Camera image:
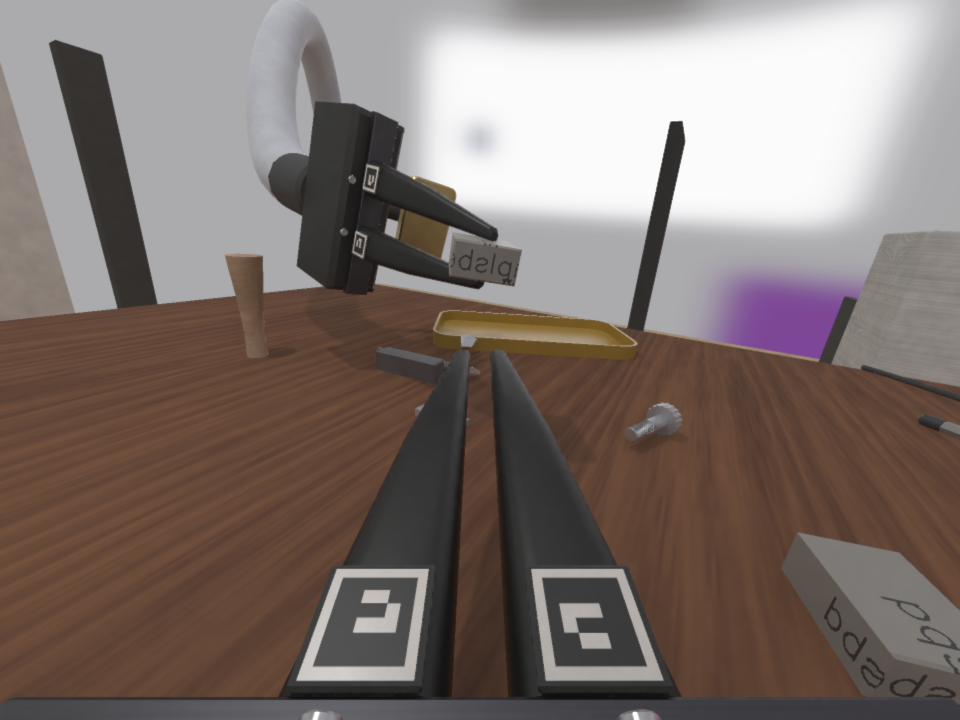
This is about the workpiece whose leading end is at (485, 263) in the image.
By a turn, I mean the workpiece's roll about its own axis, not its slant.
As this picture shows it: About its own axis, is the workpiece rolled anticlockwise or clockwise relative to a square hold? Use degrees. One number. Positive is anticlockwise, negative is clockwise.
7
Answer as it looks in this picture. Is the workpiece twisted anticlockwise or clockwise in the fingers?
Anticlockwise
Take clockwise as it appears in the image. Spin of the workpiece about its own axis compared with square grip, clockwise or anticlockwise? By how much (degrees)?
Anticlockwise, 7°
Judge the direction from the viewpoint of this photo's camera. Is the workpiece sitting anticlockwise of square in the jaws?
Yes
